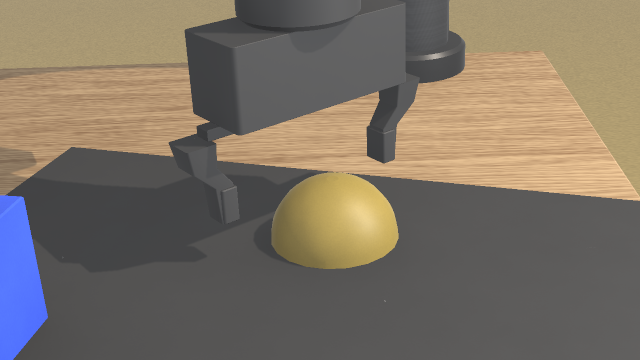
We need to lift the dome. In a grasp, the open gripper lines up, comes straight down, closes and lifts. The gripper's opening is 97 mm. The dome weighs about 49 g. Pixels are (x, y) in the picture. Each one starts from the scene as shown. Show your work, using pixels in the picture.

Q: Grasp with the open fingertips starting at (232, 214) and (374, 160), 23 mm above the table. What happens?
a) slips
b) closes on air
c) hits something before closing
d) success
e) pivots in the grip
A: Way in: clear.
The fingers overlap it by 8 mm from their tips.
They meet a corner or a slope.
That's too steep for friction to hold.
Answer: a

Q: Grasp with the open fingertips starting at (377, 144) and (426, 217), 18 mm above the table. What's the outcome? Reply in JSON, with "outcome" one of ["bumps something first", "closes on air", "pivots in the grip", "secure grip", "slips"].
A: Way in: clear.
Between the pads: nothing. They close 8 mm to the side of it.
Answer: {"outcome": "closes on air"}
